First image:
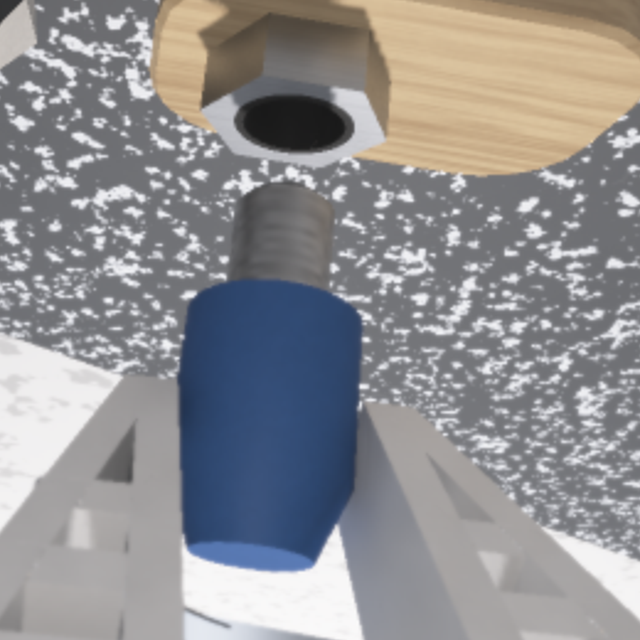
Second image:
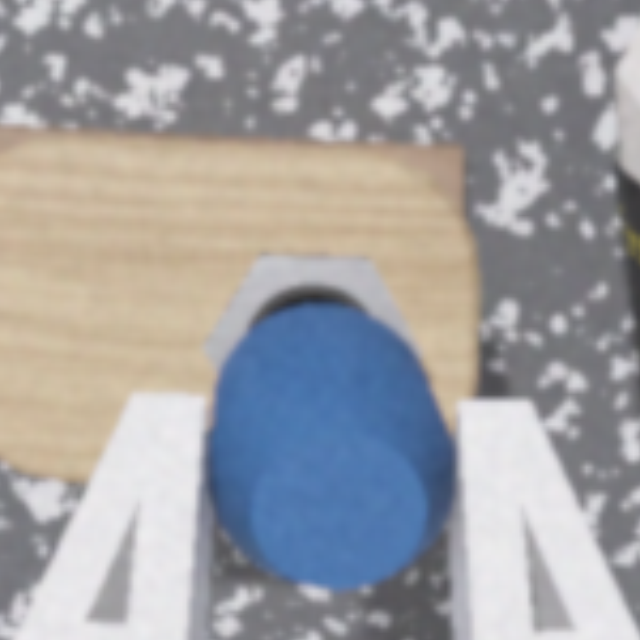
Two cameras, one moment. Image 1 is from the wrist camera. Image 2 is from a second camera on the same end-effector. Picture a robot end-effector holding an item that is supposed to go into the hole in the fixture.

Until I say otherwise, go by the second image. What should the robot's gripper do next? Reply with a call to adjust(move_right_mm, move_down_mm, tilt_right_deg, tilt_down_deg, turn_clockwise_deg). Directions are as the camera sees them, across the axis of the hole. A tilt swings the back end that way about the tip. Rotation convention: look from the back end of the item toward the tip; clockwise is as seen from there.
adjust(0.0, 0.0, -1, -9, 0)
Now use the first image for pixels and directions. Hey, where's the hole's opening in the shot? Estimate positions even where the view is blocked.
[293, 125]
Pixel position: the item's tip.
[285, 200]
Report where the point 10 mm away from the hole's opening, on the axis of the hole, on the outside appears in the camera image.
[284, 211]
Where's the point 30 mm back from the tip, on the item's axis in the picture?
[258, 480]
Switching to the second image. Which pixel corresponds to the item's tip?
[315, 362]
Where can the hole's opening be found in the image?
[313, 351]
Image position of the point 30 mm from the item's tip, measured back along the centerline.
[333, 476]
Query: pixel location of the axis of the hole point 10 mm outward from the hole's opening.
[315, 363]
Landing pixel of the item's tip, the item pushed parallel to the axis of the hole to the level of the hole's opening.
[313, 352]
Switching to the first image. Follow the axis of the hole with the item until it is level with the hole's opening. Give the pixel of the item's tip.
[293, 125]
